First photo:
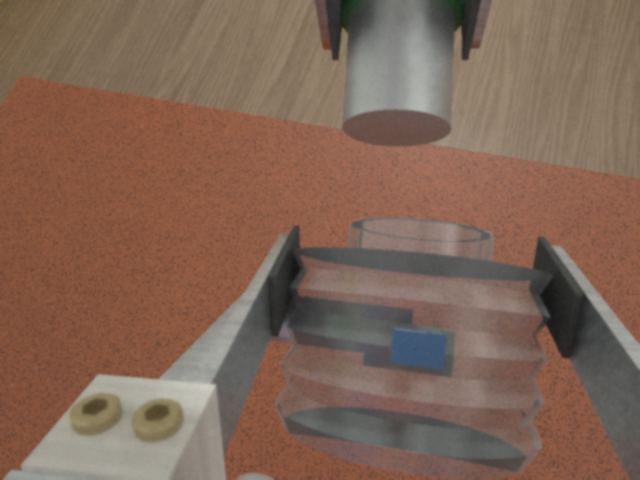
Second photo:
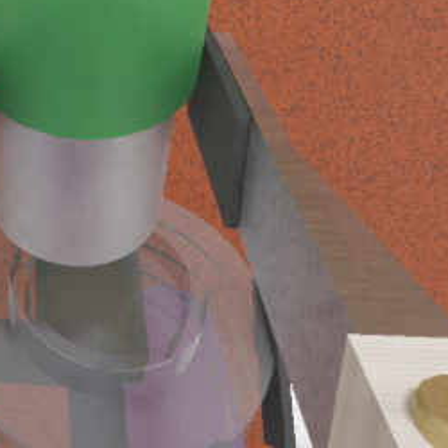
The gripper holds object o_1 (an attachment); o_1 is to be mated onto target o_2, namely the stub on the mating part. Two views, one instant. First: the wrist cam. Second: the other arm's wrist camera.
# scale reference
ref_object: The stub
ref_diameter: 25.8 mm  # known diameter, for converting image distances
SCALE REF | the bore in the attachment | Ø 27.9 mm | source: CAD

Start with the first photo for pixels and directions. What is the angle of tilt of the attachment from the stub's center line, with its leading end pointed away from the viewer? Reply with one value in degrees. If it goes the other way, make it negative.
0
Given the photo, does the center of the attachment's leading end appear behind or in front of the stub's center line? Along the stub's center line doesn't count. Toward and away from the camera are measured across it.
Behind
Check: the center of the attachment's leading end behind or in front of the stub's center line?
Behind
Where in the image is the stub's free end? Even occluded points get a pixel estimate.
(395, 129)
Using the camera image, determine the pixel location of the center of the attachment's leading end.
(420, 230)
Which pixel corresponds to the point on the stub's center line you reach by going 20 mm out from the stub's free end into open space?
(391, 212)
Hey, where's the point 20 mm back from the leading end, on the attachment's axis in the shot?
(412, 316)
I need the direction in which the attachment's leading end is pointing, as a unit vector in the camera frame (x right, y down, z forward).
[0.12, -0.99, 0.11]
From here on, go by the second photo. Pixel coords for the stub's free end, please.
(74, 195)
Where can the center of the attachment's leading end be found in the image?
(108, 280)
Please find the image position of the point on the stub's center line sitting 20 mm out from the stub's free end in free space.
(69, 273)
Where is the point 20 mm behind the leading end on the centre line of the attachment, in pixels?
(96, 344)
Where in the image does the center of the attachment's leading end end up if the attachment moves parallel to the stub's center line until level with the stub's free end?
(118, 187)
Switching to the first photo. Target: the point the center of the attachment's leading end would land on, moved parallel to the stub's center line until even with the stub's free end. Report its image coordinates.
(423, 132)
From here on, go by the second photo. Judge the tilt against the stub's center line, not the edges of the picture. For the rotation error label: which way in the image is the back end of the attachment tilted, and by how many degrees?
Left, 3°
